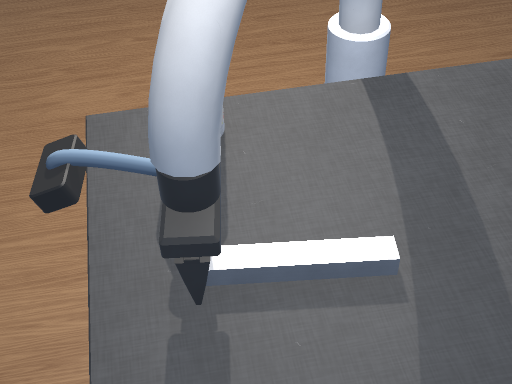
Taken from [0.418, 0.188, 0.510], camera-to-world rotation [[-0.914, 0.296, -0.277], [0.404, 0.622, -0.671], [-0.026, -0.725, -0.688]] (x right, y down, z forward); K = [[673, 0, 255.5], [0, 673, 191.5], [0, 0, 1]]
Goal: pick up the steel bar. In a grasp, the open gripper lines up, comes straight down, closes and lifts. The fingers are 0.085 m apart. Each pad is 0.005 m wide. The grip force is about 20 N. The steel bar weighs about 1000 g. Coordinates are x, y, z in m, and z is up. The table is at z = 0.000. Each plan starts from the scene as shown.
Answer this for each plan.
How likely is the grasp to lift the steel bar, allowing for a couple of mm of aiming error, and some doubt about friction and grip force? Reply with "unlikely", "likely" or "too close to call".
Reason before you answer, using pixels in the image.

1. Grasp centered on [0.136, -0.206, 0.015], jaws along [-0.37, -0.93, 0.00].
Open fingertips: [359, 193] and [372, 254]
Their height above the table: 0.015 m
Way in: a finger hits the steel bar at [372, 252].
Answer: unlikely

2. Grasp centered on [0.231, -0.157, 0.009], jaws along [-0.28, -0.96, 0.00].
Open fingertips: [295, 258] and [311, 330]
Their height above the table: 0.009 m
Way in: a finger hits the steel bar at [295, 245].
Answer: unlikely

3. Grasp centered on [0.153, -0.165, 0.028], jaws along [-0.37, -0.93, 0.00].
Open fingertips: [365, 214] and [380, 280]
Their height above the table: 0.028 m
Way in: clear.
Between the pads: nothing. They close 0.005 m short of it.
Answer: unlikely
